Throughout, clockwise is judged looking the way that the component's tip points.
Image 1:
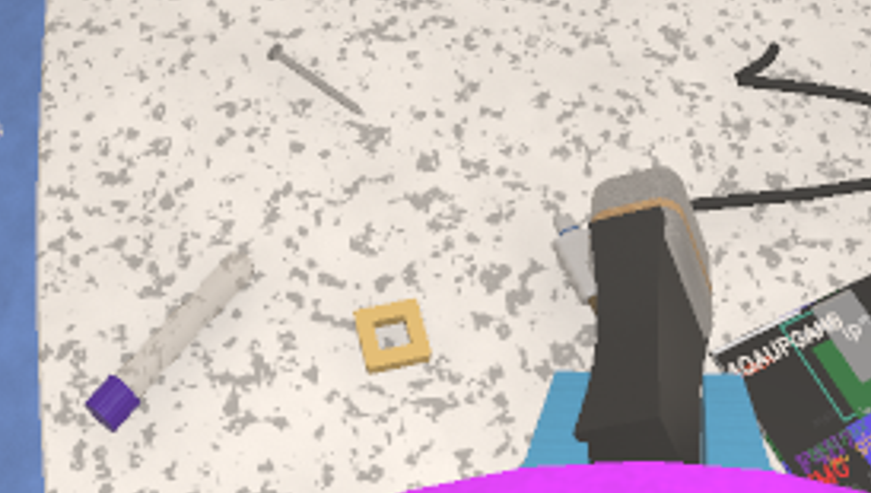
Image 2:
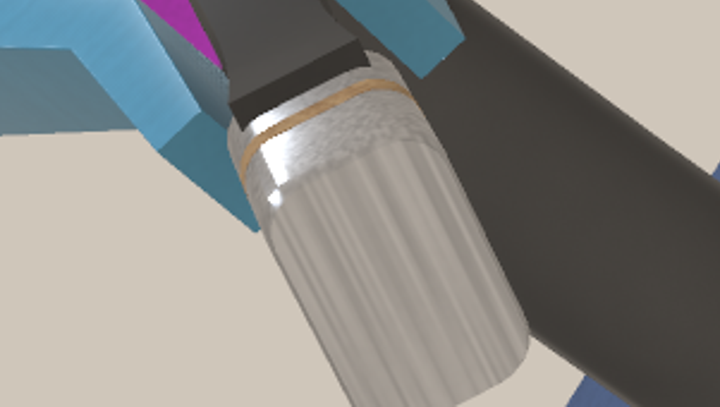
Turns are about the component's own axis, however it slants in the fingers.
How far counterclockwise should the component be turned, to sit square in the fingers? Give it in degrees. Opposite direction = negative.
-18

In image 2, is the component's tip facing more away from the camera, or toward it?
toward
